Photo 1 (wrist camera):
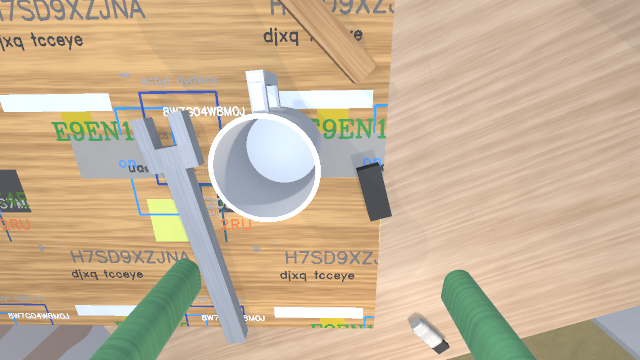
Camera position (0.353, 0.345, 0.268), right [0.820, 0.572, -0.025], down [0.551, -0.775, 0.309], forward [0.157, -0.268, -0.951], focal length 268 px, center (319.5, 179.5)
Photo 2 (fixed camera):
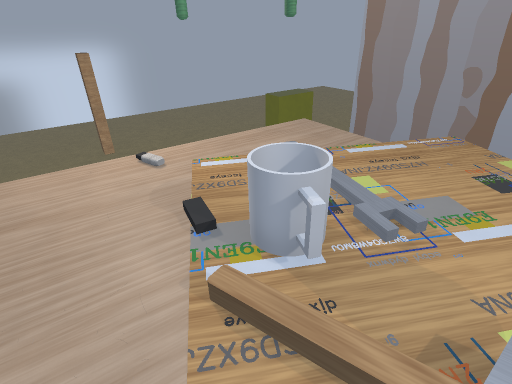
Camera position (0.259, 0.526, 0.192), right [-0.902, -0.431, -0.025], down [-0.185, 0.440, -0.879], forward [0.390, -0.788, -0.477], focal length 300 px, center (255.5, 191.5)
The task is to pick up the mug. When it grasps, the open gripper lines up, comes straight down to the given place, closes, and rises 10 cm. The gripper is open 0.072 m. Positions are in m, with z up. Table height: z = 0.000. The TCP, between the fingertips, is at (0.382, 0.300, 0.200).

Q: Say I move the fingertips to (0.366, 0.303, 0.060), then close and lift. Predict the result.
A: It's held firmly, and lifts cleanly.
